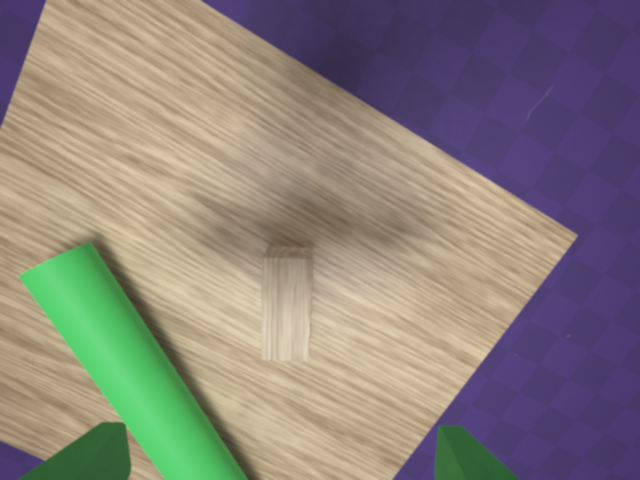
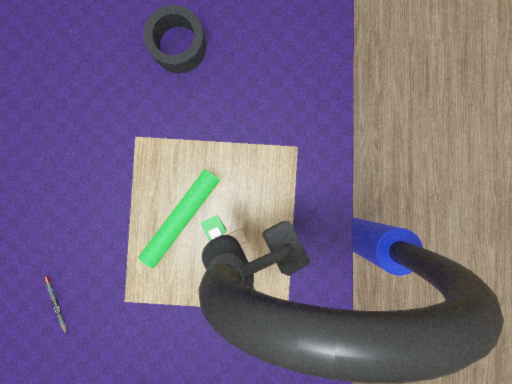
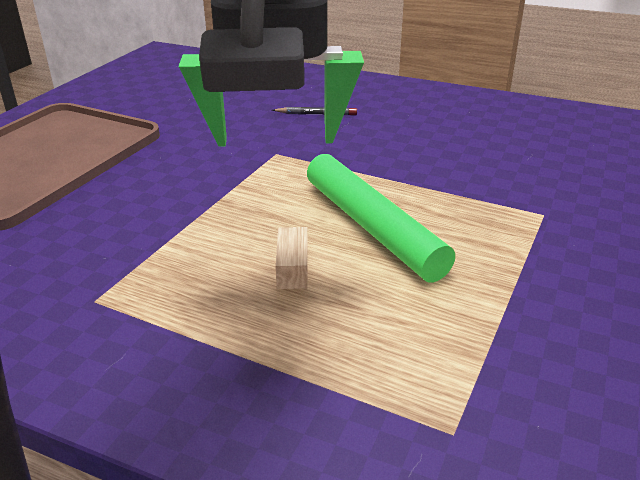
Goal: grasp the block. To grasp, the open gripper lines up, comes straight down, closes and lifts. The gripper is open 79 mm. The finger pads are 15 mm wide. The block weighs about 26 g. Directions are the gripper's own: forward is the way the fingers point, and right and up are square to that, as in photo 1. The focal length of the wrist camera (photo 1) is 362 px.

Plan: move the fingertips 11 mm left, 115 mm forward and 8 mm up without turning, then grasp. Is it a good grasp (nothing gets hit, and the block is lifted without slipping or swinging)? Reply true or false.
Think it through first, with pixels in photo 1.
Open fingertips: (214, 272) and (355, 274)
Their height above the table: 20 mm
Way in: clear.
The fingers overlap it by 6 mm from their tips.
Width at the pads: 27 mm
Once gripped, the pads press on it head-on.
Weight: about 26 g
Center of mass: (288, 302), 20 mm horizontally from the middle of where it's gripped
The pads can hold that.
Answer: true

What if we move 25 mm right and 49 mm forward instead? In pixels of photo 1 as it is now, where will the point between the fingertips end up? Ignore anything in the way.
(360, 348)
